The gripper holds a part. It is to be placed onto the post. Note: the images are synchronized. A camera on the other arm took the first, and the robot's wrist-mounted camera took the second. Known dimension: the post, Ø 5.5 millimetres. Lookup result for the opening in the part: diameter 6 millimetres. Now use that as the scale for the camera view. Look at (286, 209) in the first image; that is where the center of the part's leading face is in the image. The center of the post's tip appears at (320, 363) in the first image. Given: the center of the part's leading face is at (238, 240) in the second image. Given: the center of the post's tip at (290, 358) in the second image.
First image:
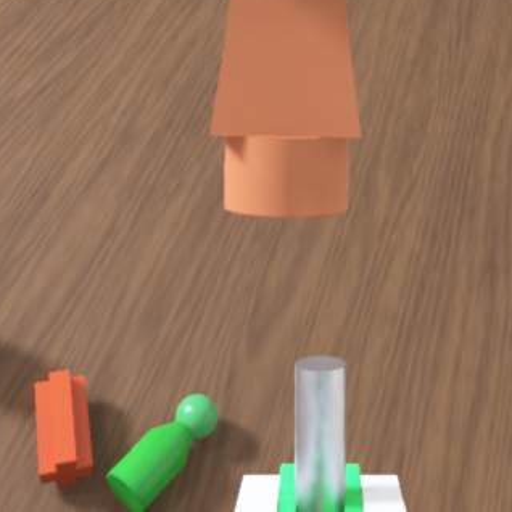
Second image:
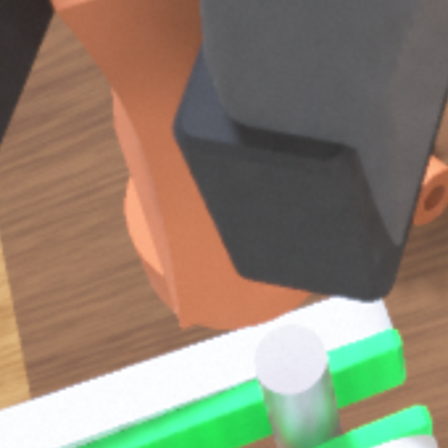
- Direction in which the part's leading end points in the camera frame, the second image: [-0.08, 0.49, 0.87]
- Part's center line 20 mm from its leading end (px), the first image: (288, 23)
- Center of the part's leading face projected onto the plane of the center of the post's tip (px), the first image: (286, 366)
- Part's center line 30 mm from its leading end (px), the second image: (185, 58)
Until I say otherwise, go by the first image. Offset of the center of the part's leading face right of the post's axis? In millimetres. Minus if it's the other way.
-3.7
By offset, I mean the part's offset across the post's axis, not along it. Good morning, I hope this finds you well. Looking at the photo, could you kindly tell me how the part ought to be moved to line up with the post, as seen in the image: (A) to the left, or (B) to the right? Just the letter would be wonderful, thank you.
B
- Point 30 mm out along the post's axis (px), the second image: (253, 208)
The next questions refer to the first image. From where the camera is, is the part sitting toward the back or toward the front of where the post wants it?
front
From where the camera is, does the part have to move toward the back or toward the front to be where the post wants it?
back
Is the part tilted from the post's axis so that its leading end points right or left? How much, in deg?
Left, 1°
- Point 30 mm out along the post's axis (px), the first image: (320, 86)
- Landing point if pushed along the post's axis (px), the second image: (260, 321)
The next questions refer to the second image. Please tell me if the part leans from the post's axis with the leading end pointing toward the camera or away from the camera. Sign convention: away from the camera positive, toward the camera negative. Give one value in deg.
1
